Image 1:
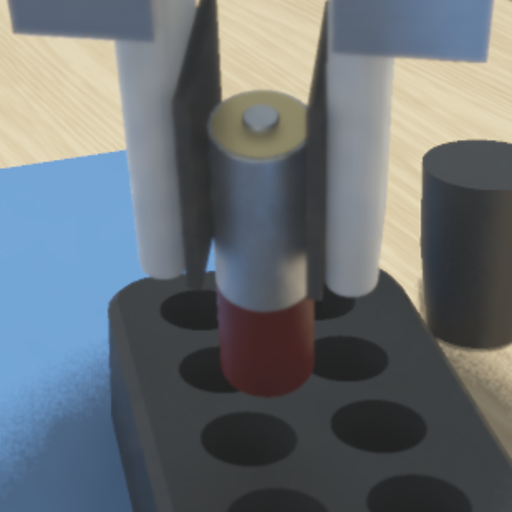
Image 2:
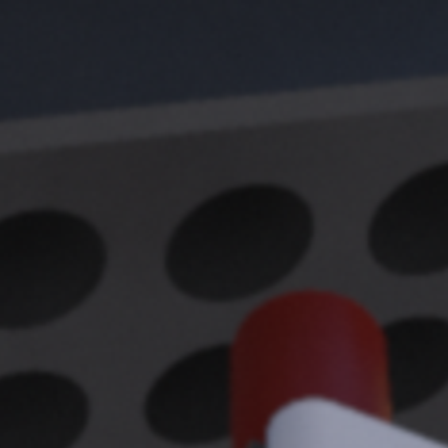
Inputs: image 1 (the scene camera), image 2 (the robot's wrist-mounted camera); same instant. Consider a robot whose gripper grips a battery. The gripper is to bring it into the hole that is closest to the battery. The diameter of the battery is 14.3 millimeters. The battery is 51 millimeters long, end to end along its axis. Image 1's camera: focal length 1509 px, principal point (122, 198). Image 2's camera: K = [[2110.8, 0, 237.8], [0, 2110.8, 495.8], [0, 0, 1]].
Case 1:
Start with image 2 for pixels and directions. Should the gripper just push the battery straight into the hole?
Not yet. Swing the battery's tail end 14 degrees right and 14 degrees away from the camera, pivoting on its tip. Shift the battery 1.7 mm left and 4.8 mm toward the camera. Then slide it straight in.
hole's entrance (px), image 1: (248, 438)
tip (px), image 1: (267, 362)
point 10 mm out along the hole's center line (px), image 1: (249, 383)
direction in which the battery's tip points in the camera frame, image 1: [0.08, 0.71, 0.70]
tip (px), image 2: (308, 348)
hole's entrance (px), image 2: (240, 244)
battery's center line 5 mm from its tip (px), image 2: (309, 382)
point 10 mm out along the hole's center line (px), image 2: (273, 316)
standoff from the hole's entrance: 11.2 mm
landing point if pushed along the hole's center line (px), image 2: (270, 267)
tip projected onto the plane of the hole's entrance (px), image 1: (266, 423)
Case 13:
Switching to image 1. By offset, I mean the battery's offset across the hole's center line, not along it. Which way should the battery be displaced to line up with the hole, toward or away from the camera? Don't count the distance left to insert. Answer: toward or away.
toward
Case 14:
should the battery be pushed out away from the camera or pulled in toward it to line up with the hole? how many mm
pulled in toward the camera, 4.3 mm
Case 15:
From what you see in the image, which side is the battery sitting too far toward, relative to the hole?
The right
